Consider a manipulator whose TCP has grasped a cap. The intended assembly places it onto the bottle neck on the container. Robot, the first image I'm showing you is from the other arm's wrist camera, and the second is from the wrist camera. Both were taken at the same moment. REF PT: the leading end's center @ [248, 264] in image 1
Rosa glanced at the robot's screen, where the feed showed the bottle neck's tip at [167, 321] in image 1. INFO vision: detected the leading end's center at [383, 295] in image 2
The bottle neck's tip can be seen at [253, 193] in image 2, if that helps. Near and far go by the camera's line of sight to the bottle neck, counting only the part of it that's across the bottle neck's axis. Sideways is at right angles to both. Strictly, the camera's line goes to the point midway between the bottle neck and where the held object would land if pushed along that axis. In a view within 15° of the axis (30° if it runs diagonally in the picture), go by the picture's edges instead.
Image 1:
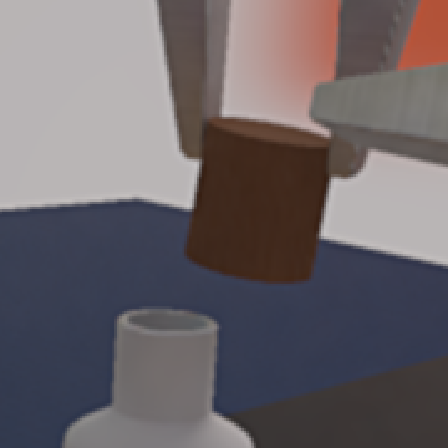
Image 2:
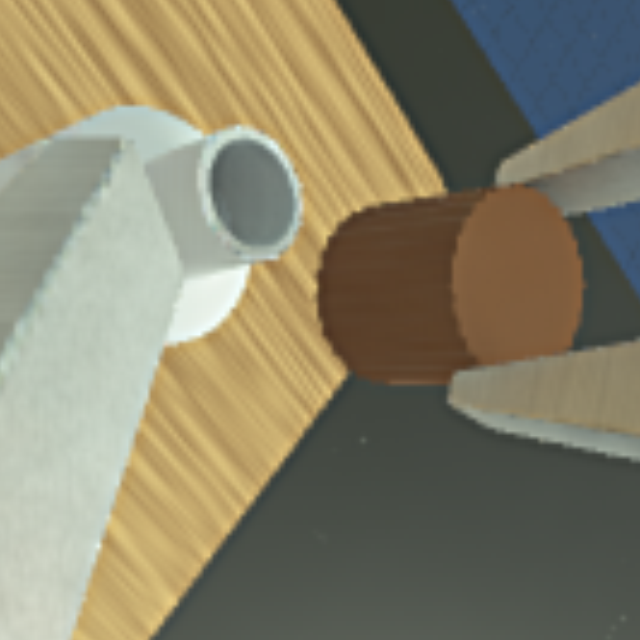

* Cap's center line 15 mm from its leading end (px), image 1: [263, 183]
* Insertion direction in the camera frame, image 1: [-0.08, 0.98, 0.19]
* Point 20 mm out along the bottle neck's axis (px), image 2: [360, 158]
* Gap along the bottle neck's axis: 8.1 mm
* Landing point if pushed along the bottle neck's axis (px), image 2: [342, 304]
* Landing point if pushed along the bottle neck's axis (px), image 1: [244, 307]

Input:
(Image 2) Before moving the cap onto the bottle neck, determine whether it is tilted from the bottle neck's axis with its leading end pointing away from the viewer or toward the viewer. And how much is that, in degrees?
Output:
4.3° away

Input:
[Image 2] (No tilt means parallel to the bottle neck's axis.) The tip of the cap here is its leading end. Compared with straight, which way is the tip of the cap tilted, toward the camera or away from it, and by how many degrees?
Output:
Away from the camera, 4.3°

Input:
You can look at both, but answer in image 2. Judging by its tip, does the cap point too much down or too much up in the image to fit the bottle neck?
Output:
up

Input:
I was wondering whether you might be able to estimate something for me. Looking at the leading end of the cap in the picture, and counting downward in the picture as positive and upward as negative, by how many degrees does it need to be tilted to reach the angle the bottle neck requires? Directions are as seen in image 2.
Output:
+4.8°

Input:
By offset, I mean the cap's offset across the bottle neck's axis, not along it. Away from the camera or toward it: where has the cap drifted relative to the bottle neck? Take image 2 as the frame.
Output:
Away from it

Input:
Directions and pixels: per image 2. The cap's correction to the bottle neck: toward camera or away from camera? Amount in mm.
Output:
Toward camera, 10.2 mm.

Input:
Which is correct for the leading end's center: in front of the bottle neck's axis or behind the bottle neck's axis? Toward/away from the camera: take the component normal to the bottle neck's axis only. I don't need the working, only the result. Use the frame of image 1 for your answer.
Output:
Behind

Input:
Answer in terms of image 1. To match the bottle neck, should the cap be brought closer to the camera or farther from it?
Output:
Closer

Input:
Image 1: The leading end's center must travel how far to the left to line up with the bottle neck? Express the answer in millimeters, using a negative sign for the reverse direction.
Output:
13.3

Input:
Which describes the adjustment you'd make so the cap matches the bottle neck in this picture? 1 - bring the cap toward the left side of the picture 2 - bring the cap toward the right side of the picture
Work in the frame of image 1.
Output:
1
